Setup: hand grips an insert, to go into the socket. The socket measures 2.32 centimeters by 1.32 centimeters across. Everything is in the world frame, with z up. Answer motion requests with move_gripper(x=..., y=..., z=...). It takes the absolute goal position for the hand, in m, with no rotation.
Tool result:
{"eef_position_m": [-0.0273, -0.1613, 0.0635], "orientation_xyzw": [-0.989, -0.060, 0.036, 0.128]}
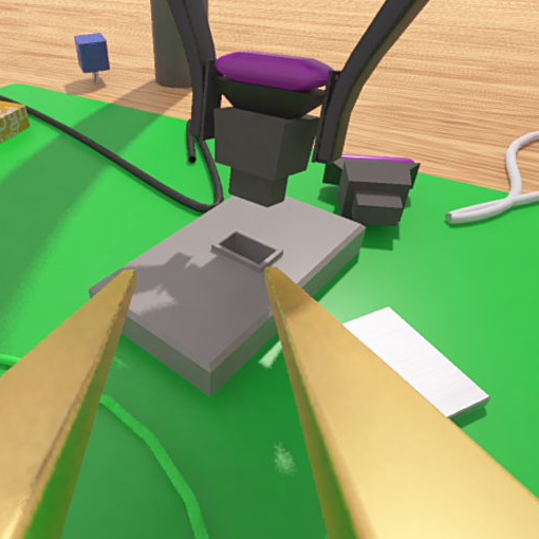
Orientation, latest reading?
[-0.989, -0.060, 0.036, 0.128]
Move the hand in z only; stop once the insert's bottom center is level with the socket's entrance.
move_gripper(x=-0.0273, y=-0.1613, z=0.0410)
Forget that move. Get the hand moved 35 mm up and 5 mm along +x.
move_gripper(x=-0.0223, y=-0.1613, z=0.0985)
